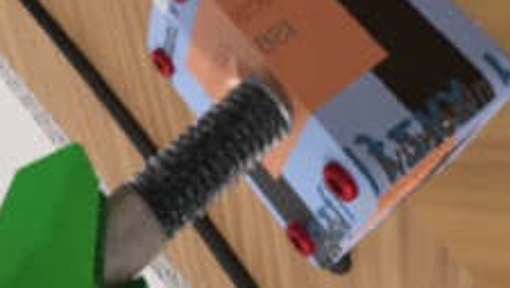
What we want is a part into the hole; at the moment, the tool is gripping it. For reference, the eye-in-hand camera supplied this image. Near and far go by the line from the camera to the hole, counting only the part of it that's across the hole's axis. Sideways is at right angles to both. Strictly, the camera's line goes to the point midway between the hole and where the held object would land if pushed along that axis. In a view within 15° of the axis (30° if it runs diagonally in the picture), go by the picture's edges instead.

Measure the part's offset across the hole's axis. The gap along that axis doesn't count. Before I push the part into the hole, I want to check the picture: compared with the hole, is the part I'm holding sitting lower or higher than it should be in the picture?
lower
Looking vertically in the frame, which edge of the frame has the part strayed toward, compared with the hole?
The bottom edge
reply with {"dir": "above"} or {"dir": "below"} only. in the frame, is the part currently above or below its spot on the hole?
{"dir": "below"}
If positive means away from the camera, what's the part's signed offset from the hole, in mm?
-6.8 mm
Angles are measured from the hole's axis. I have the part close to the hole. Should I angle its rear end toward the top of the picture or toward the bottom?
Top
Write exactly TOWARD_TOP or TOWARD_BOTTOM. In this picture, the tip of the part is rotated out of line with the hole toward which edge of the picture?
TOWARD_TOP
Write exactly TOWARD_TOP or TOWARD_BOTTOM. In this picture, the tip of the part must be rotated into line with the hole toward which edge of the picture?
TOWARD_BOTTOM
